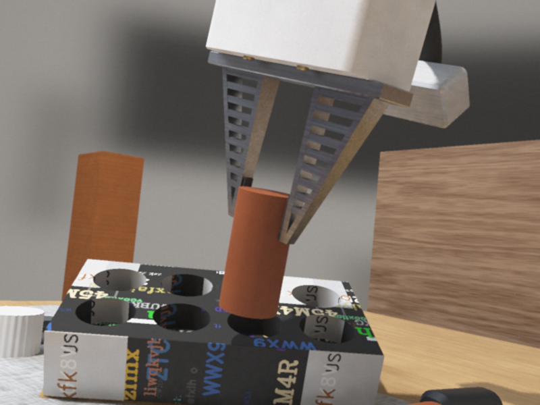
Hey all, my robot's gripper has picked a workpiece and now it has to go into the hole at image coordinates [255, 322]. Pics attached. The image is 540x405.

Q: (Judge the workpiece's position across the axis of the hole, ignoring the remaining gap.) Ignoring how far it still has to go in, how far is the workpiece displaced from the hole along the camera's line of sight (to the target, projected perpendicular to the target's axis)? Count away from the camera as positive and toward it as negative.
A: -21 mm
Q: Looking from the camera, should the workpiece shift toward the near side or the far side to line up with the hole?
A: Far side
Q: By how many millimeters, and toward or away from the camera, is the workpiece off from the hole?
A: 21 mm toward the camera.
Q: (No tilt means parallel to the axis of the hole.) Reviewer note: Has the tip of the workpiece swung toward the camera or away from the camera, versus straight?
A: The tip has swung 10° toward the camera.
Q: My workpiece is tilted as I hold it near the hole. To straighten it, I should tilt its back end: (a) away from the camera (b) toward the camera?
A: b
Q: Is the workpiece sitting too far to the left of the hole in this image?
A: Yes
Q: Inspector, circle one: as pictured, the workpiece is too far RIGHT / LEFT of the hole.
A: Left
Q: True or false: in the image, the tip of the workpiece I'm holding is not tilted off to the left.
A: False
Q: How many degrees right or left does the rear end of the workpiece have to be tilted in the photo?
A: 3° left.
